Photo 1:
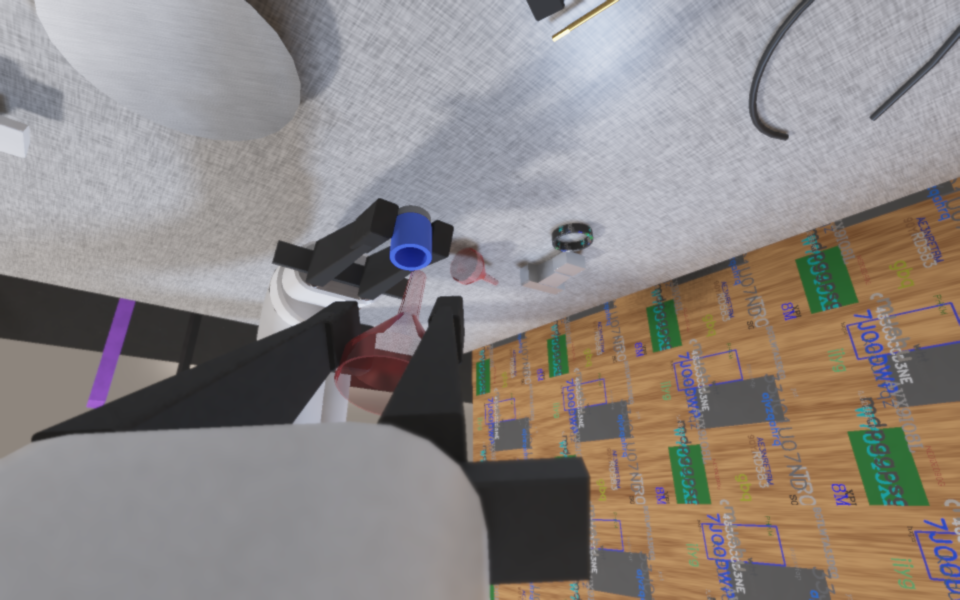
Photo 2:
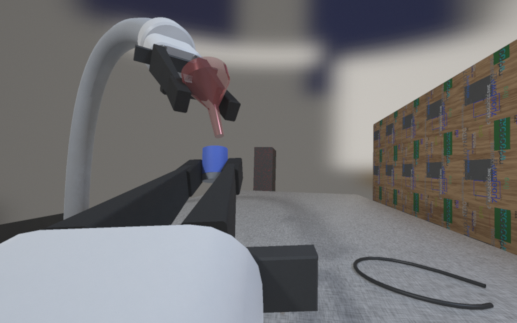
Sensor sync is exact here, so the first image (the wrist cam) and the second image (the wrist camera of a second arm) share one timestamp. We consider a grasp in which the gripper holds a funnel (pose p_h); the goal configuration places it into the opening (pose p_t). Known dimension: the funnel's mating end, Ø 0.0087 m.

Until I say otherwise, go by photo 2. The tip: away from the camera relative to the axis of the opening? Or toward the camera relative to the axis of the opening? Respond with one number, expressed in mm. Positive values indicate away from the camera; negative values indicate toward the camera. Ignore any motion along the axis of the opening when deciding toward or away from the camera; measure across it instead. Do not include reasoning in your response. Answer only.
+2
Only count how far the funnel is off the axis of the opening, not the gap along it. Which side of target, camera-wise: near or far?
Far.
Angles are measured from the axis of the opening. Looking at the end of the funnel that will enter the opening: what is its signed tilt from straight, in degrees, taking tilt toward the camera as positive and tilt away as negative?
6°
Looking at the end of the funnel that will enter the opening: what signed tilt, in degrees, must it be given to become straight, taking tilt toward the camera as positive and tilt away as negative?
-6°
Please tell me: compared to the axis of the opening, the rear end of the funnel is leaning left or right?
left
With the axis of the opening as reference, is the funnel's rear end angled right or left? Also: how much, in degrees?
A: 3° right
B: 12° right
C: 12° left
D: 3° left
C
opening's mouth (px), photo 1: (410, 257)
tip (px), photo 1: (418, 275)
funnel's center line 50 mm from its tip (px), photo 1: (394, 368)
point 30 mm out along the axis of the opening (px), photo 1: (409, 313)
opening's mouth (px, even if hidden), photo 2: (215, 149)
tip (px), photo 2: (219, 136)
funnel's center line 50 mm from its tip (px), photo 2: (206, 82)
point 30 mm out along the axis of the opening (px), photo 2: (215, 111)
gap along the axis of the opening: 11 mm
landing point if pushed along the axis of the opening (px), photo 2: (219, 149)
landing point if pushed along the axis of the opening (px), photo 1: (418, 256)
